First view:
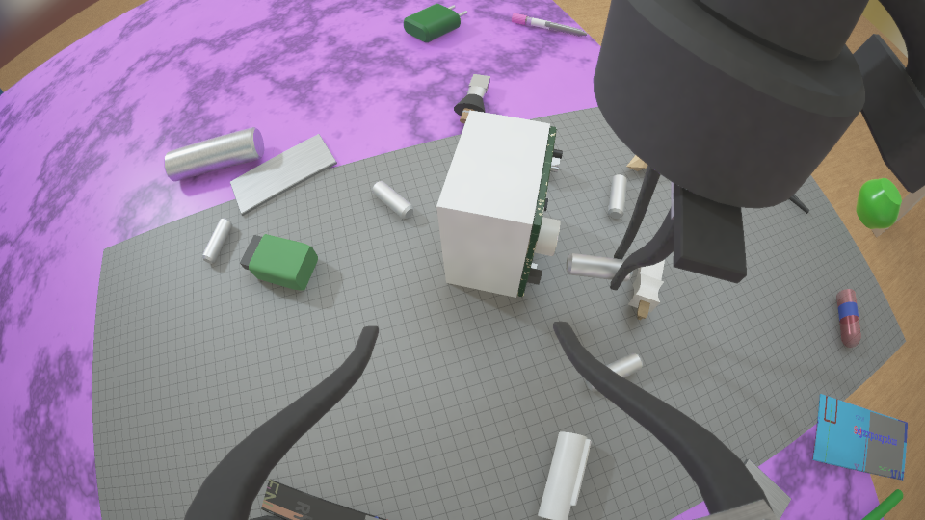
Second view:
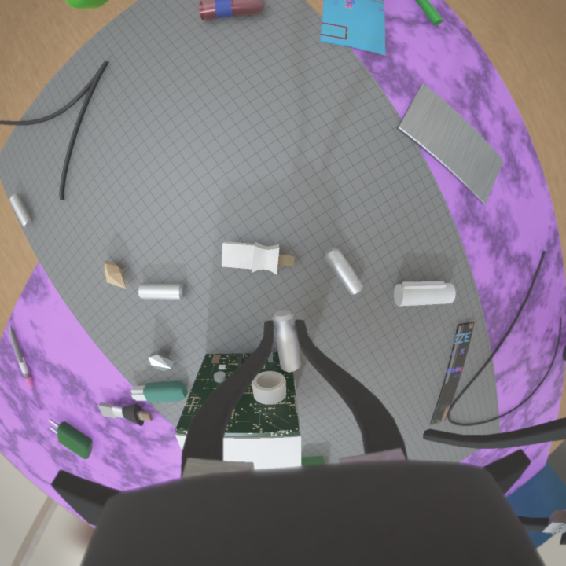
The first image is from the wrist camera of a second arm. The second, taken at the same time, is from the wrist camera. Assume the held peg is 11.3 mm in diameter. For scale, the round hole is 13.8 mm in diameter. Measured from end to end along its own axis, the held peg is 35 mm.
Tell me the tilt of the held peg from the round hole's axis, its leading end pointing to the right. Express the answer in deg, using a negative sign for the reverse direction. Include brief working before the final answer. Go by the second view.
Leading end at x=291, y=367
30 mm back along its center line: x=283, y=321
If it were straight, that would be at x=289, y=320
The difference has a component of 5.2 px to the left
At about 1.94 px/mm, that's 5.2 / 1.94 = 2.7 mm
Its back end leans asin(2.7 / 30) = 5° that way, so its leading end points to the right
Final answer: +5
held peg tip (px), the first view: x=567, y=263
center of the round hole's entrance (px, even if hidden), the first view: x=556, y=238
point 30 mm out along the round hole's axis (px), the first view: x=611, y=249
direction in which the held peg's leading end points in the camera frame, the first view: [-0.99, -0.12, 0.09]
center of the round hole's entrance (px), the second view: x=268, y=380
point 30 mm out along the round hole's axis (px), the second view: x=264, y=335
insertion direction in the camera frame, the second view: [0.05, 0.96, 0.29]
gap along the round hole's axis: 7.5 mm
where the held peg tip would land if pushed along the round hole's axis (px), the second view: x=291, y=378
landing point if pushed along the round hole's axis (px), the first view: x=553, y=260
